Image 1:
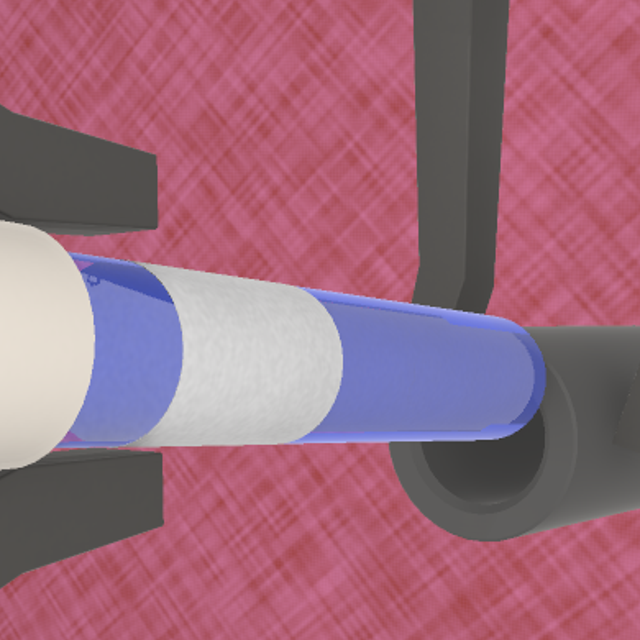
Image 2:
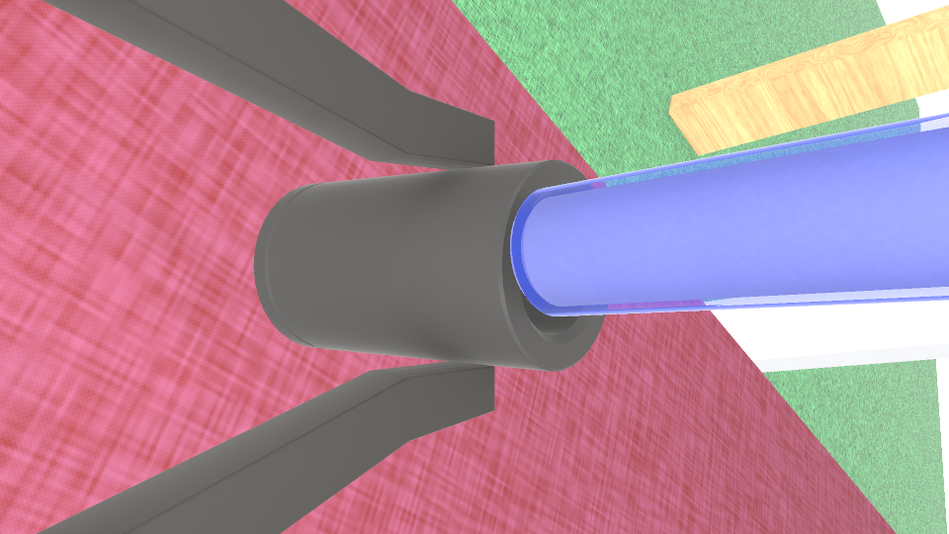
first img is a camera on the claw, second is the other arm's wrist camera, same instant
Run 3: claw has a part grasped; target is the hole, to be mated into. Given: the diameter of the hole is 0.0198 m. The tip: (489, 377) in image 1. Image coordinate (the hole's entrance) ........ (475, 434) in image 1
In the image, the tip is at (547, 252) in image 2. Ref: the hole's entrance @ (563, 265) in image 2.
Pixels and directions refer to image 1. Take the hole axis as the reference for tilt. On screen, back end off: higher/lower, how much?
Higher, 3.0°

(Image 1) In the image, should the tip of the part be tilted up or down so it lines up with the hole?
up

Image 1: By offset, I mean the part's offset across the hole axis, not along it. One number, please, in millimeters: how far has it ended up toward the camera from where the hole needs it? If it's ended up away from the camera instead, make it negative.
+5.0 mm

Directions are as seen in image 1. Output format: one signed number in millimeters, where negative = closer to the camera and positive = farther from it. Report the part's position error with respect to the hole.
-5.0

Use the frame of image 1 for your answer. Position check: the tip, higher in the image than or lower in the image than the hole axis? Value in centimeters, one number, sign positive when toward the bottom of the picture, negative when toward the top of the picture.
-0.75

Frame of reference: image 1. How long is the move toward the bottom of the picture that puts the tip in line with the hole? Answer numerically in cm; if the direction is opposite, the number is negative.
0.75

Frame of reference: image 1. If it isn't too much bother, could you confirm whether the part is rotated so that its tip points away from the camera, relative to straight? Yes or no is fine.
Yes

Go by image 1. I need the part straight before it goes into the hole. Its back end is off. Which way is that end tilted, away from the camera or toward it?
Toward the camera.

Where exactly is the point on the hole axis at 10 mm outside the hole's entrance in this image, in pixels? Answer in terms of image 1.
(435, 439)

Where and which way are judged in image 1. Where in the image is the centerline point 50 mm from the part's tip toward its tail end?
(282, 364)

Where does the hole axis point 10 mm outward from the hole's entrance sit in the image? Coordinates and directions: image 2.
(626, 265)

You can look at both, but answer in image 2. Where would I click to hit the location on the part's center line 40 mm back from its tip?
(880, 215)

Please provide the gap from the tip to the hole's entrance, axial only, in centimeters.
0.32 cm

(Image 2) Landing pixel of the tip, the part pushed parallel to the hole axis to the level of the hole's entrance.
(527, 252)

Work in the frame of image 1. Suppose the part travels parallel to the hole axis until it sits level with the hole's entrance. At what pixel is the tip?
(501, 377)
